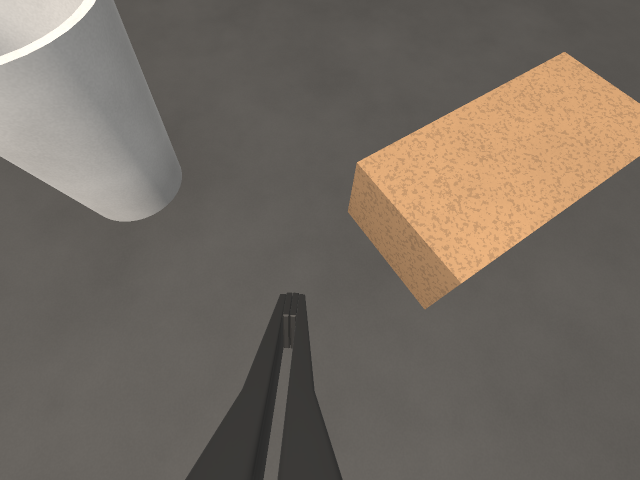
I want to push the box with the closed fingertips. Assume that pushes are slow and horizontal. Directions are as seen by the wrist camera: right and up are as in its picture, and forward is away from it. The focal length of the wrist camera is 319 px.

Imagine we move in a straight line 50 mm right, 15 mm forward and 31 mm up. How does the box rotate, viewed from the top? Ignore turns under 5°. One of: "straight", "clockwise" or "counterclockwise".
straight

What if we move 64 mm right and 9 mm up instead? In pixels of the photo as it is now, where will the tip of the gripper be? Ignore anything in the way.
(445, 286)

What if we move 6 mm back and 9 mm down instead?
(291, 335)
